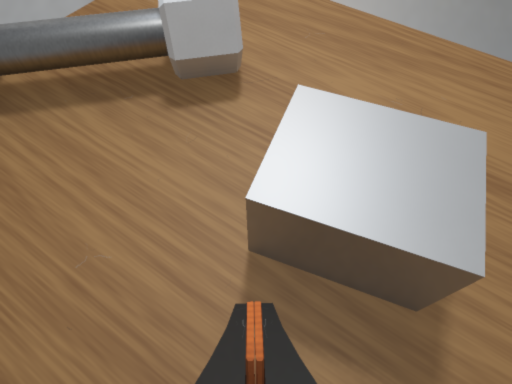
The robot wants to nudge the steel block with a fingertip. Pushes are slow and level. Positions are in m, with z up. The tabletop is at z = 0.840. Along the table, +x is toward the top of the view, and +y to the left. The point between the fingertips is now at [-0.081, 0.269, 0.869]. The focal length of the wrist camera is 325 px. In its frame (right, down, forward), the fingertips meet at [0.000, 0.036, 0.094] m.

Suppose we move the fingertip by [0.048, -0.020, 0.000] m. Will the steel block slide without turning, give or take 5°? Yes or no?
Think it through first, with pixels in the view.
The push goes from [254, 316] to [308, 179].
In the view, it goes mostly up.
The center of mass is at [356, 196]. Projected to the push's height, it's at [362, 185].
The push's line passes left of the center of mass.
Pushing up, left of the center of mass, turns it clockwise.
Answer: No

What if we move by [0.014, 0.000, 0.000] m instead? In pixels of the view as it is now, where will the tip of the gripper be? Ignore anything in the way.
[254, 270]

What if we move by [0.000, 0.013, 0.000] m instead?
[209, 316]

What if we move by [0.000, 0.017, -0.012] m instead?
[202, 324]

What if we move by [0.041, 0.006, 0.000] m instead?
[238, 195]

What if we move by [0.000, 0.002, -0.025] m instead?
[247, 331]
